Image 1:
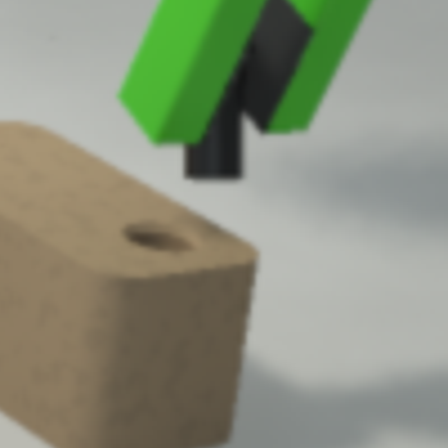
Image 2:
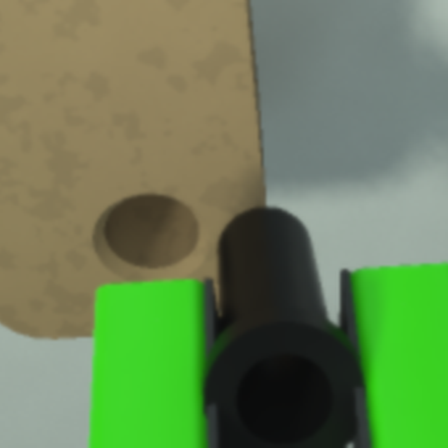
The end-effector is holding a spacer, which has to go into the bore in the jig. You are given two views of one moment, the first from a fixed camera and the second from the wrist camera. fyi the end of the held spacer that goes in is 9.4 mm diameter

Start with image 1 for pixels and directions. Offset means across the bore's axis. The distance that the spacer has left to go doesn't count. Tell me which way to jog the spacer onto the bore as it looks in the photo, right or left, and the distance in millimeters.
Left, 6.5 millimeters
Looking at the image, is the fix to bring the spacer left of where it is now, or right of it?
The fix is to bring it left.
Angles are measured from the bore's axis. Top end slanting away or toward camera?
away
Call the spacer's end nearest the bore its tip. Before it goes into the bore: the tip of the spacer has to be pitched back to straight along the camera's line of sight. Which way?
Away from the lens
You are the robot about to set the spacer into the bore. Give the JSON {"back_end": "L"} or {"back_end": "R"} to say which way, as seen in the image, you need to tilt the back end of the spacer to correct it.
{"back_end": "R"}
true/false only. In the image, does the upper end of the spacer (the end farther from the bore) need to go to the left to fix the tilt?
false
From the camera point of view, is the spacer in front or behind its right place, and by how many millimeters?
Behind, 10.8 mm
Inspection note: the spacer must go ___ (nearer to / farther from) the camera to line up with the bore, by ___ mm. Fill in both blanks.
Nearer to, 10.8 mm
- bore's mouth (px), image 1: [162, 237]
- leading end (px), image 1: [213, 178]
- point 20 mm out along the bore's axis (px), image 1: [180, 112]
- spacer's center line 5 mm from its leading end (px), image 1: [214, 146]
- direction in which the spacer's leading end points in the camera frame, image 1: [0.00, 1.00, 0.06]
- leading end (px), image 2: [264, 252]
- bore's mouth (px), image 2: [151, 239]
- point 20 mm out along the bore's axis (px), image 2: [139, 412]
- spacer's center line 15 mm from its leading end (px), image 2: [277, 348]
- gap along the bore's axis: 6.9 mm
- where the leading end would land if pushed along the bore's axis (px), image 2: [261, 201]
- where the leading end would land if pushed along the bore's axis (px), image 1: [207, 220]
